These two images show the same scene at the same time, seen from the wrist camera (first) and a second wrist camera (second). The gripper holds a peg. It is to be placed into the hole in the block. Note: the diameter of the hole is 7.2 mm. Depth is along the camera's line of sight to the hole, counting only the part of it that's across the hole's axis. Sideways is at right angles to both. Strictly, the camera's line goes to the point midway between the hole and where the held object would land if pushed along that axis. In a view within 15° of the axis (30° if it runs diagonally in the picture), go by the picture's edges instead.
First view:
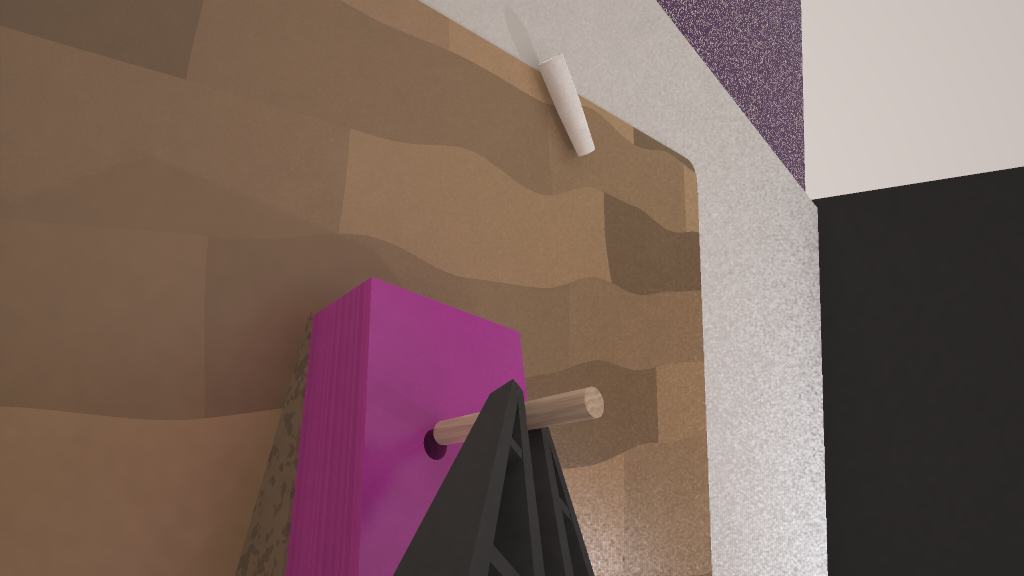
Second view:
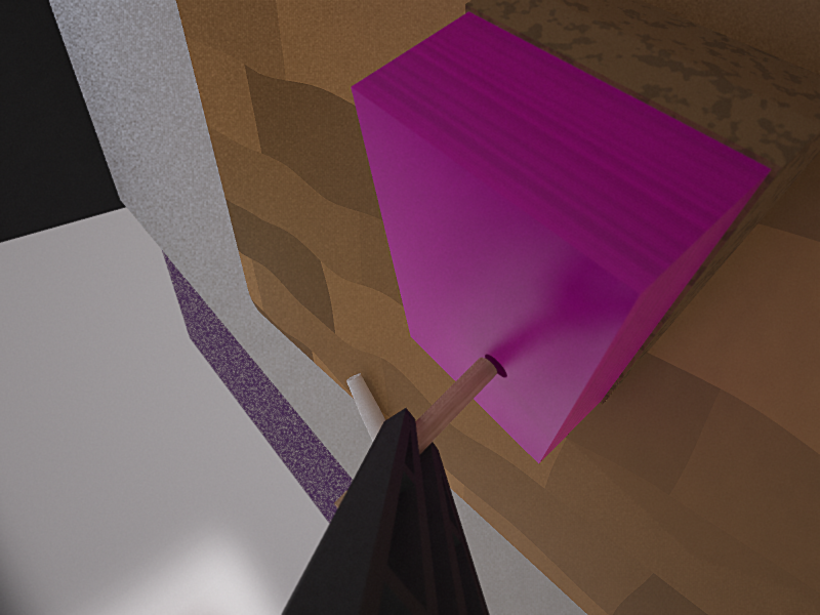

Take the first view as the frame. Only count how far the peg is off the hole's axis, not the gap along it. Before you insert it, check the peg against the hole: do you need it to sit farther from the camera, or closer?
Closer
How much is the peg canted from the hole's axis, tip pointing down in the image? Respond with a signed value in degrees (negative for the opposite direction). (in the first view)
-5
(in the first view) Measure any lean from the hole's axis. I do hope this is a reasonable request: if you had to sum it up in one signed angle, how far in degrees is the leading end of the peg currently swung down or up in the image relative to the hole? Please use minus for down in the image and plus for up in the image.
+5°
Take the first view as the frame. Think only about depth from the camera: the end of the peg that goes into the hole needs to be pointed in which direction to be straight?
Toward the camera
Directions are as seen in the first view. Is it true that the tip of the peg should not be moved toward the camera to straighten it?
No
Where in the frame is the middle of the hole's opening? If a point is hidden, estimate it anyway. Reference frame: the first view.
(435, 444)
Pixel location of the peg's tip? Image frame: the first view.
(443, 432)
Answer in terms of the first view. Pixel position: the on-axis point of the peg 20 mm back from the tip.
(498, 421)
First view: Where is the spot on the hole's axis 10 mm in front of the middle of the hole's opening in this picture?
(464, 434)
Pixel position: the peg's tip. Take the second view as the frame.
(487, 366)
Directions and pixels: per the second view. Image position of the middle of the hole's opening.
(495, 366)
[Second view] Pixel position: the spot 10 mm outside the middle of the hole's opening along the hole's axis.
(465, 393)
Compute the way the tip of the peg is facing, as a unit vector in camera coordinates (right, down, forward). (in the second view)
[0.70, -0.61, 0.39]
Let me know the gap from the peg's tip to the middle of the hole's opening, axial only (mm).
0.6
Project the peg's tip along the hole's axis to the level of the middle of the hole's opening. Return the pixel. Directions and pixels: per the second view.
(489, 364)
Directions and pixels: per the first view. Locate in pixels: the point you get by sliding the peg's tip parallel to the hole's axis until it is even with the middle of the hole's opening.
(441, 433)
